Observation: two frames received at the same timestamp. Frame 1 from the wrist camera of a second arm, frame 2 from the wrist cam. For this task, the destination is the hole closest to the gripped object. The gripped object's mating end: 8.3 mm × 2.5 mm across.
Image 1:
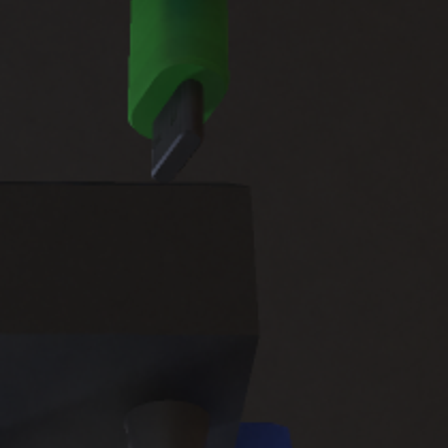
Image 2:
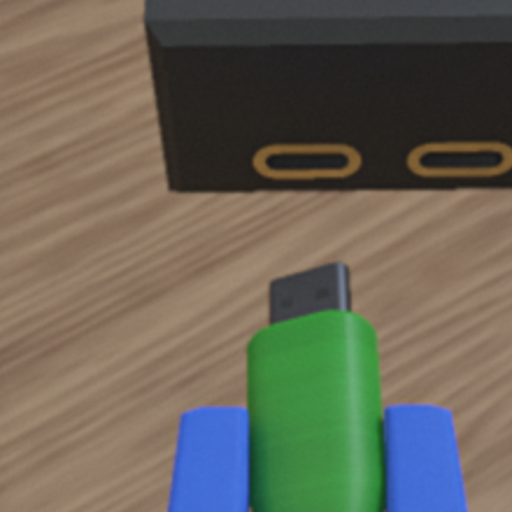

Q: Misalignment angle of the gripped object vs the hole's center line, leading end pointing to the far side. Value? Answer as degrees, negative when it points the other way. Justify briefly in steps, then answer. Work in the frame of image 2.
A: If it were straight, the gripped object would be seen about 54° from end-on
It's seen about 56° from end-on
Its tail end leans 56 - 54 = 2° to the far side, so its leading end points to the near side
Final answer: -2
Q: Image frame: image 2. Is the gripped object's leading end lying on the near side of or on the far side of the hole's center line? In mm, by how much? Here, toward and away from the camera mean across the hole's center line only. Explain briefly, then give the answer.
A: Image 2: leading end at [308, 275], hole at [307, 161]
Image 1: leading end at [177, 158], hole at [164, 268]
Let g be the gap along the axis, d the offset away from image 2's camera, and s the offset to the right in image 2
s ≈ 0.0 mm
In image 2 it looks 10.8 mm out along the axis: 0.76 g + 0.65 d = 10.8
In image 1 it looks 1.5 mm across the axis (right is positive): 1.0 d - 0.06 s = 1.5
Solving: g = 12.9 mm, d = 1.5 mm
Final answer: far side, 1.5 mm
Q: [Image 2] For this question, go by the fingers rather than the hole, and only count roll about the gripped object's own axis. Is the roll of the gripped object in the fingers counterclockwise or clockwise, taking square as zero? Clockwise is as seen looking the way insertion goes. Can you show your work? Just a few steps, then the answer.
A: Across its leading end, its midline runs from [269, 286] to [347, 264]
Square in the fingers, that would run from [265, 276] to [350, 274]
So it's rolled about 23° counterclockwise
Final answer: counterclockwise
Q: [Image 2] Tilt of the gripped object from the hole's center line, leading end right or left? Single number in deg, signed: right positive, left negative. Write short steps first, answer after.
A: Leading end at [308, 275]
20 mm back along its center line: [316, 461]
If it were straight, that would be at [310, 458]
The difference has a component of 6.1 px right
At about 11.24 px/mm, that's 6.1 / 11.24 = 0.5 mm
Its tail end leans asin(0.5 / 20) = 1° that way, so its leading end points left
Final answer: -1
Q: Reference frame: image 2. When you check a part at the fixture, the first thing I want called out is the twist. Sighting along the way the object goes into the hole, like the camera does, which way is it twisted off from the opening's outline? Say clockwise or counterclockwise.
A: counterclockwise
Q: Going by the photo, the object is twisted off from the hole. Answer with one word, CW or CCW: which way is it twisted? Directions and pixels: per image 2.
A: CCW
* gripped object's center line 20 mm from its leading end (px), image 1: [178, 11]
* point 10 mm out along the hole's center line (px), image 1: [162, 182]
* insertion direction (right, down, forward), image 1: [0.00, 0.89, -0.46]
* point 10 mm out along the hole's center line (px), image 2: [308, 241]
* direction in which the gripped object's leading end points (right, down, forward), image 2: [-0.03, -0.87, 0.49]
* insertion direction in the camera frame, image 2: [-0.01, -0.86, 0.51]
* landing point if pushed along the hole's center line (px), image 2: [307, 171]
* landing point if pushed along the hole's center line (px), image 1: [180, 268]
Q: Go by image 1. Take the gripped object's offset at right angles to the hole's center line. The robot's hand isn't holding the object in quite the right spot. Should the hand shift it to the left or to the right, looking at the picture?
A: It should shift it to the left.
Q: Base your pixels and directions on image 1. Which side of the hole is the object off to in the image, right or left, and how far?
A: Right, 1.5 mm
